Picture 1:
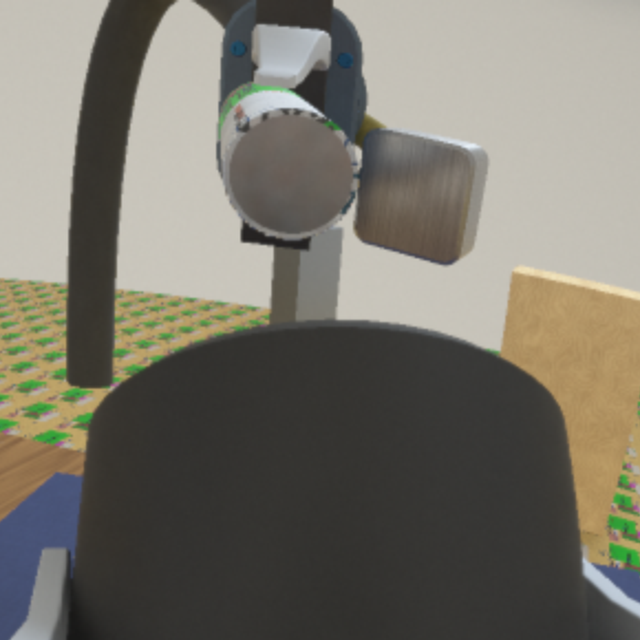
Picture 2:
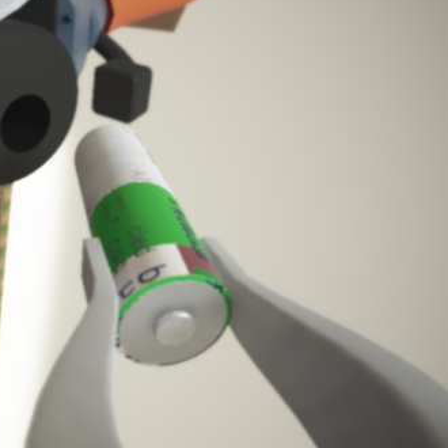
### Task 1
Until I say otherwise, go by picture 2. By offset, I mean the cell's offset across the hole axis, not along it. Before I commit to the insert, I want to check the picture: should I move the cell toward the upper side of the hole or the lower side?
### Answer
Move it toward the lower side in the picture.

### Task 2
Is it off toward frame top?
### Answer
Yes

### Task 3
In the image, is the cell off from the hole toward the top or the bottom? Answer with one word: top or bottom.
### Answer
top

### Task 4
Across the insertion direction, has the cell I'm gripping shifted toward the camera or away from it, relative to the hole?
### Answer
It has shifted toward the camera.

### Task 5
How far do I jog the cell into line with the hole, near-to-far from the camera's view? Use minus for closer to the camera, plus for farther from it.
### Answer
+1.0 mm

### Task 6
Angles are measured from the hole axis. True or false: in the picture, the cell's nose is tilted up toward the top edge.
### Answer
True

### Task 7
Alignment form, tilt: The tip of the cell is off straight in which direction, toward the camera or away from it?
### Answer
The tip is off straight by 30.7° away from the camera.
